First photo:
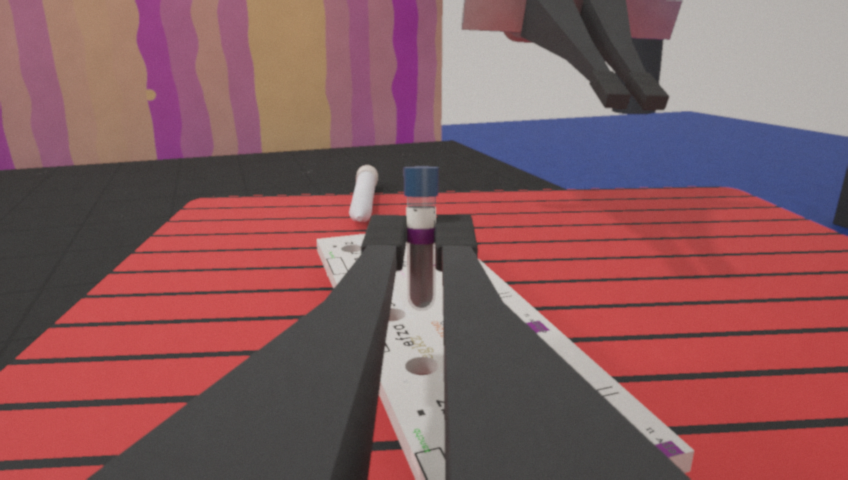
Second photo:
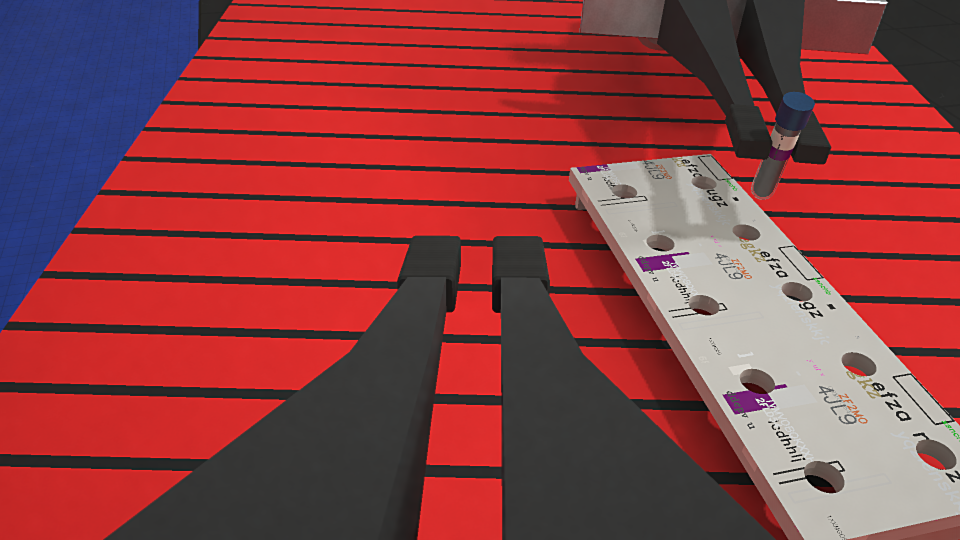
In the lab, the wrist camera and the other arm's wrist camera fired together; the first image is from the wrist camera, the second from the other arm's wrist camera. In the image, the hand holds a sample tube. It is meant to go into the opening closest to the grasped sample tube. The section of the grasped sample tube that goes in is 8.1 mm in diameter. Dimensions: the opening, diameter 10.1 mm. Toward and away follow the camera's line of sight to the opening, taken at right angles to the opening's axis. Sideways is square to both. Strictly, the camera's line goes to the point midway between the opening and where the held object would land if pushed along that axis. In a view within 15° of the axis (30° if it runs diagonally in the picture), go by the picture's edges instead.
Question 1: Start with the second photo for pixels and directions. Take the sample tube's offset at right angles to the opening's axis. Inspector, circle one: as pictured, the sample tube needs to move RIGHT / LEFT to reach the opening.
Left
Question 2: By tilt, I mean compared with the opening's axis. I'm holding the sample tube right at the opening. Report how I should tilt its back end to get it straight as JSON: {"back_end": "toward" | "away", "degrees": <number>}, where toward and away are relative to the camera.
{"back_end": "away", "degrees": 10}
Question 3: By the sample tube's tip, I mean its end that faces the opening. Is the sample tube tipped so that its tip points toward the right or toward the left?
Its tip points toward the left.
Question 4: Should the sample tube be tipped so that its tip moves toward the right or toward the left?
Its tip should move toward the right.
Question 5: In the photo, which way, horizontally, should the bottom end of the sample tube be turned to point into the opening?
Right
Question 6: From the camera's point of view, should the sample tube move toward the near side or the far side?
Toward the far side.
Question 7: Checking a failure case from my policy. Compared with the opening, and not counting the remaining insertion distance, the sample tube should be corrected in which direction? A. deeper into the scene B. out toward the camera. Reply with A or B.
A
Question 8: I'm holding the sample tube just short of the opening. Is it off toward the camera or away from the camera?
It's off toward the camera.
